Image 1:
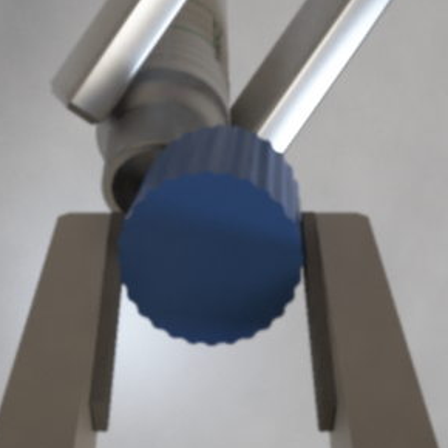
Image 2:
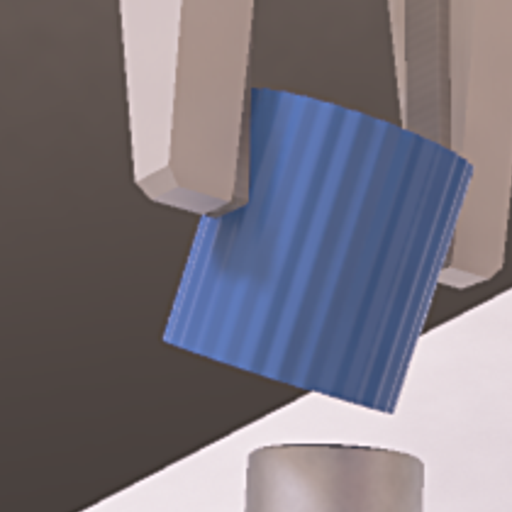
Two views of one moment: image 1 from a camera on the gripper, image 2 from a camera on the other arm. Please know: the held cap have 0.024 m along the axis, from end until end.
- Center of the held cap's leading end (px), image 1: (221, 201)
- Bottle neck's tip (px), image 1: (158, 189)
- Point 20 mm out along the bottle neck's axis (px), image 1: (152, 276)
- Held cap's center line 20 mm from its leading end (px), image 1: (211, 249)
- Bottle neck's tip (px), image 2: (336, 457)
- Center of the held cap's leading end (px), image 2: (278, 377)
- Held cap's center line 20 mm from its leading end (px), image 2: (344, 173)
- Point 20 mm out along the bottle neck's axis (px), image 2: (346, 261)
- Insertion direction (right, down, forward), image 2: [-0.05, 0.99, -0.15]
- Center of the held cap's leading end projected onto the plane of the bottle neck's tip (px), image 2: (275, 441)
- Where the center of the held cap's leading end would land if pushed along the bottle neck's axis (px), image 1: (221, 176)
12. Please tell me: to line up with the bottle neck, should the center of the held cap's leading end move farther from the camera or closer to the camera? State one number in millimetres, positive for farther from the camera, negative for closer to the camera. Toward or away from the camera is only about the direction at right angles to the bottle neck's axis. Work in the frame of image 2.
8
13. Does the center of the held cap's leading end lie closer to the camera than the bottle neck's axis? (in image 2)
Yes
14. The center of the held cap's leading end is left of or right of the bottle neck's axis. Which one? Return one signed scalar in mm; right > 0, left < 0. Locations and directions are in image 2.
-6
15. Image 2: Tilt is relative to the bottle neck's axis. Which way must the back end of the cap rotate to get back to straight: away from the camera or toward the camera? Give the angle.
Away from the camera, 12.9°
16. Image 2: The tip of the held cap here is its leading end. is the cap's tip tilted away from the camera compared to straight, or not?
yes
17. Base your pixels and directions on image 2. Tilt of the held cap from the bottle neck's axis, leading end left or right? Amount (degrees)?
Left, 14.8 degrees
